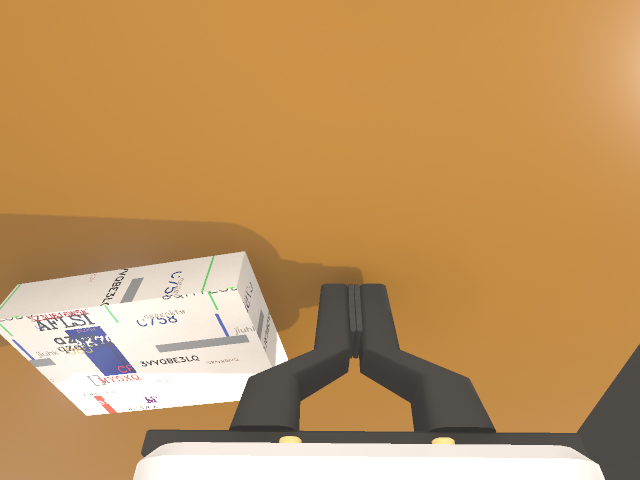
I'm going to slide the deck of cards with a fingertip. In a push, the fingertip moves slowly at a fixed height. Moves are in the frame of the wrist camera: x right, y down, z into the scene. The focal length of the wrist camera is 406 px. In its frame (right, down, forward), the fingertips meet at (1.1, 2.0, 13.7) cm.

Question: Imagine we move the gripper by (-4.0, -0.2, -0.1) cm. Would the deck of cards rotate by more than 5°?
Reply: Yes

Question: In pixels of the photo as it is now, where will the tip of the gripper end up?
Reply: (232, 294)

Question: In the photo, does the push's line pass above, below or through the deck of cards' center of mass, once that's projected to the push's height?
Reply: Above it

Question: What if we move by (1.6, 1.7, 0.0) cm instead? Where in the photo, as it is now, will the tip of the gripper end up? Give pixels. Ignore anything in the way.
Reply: (399, 348)
